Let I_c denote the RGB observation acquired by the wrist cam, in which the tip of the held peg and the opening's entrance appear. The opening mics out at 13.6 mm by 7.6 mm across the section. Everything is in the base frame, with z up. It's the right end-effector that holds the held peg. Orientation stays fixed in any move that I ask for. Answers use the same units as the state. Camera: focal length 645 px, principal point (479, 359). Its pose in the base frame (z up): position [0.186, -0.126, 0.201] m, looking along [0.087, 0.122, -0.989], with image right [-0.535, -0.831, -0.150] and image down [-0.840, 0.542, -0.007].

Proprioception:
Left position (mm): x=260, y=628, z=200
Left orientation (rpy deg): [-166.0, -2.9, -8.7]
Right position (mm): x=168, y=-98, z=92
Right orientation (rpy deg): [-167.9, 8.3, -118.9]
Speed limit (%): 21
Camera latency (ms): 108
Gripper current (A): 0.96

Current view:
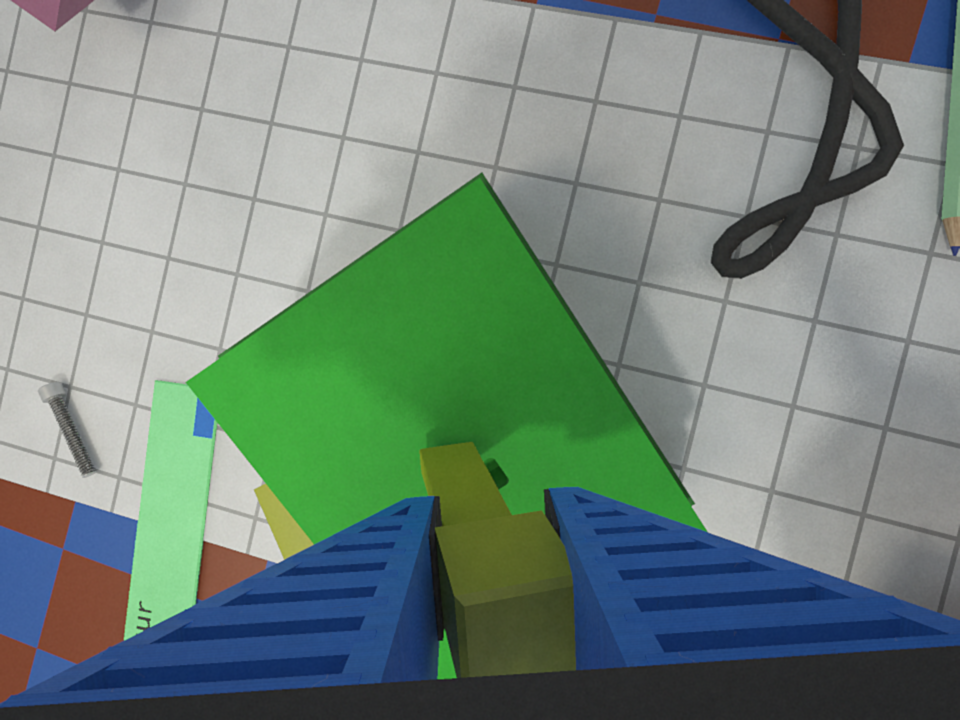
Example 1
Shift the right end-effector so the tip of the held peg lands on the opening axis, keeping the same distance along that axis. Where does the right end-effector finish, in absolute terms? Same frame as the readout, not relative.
x=158, y=-99, z=89

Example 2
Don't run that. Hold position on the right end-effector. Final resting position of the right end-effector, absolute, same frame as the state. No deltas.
x=168, y=-98, z=92
